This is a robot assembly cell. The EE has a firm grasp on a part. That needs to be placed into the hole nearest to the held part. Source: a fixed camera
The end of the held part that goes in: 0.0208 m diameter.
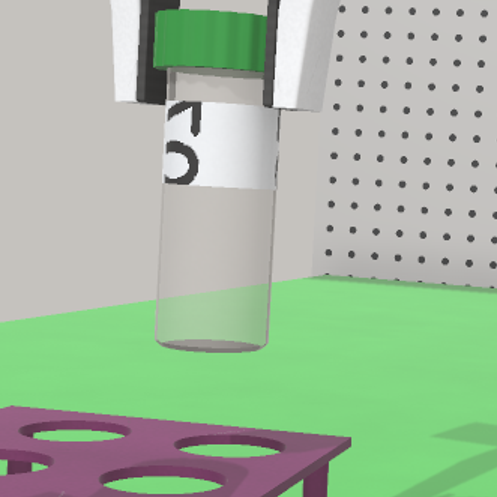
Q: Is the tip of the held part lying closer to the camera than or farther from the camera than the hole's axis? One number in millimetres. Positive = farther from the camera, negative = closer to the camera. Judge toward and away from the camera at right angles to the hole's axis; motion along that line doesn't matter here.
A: -8.6

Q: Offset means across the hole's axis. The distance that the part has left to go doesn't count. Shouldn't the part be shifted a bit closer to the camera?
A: No

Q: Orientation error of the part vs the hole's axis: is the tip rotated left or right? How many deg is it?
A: 0°

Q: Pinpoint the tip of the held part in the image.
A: (211, 345)

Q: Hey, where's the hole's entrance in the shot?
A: (230, 445)

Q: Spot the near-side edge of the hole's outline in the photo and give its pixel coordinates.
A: (230, 457)

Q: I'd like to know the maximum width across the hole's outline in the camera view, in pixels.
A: 113 px

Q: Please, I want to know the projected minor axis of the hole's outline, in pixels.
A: 22 px

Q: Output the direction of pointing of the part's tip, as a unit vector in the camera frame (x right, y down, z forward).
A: [-0.06, 1.00, 0.05]

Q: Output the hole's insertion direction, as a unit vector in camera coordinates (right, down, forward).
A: [-0.06, 1.00, 0.05]

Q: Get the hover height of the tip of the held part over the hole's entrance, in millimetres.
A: 20.3 mm

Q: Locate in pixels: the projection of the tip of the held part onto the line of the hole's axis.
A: (235, 341)

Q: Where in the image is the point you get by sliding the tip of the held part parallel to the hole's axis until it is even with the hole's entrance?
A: (205, 454)

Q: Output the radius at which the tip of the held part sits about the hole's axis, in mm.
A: 9.7 mm
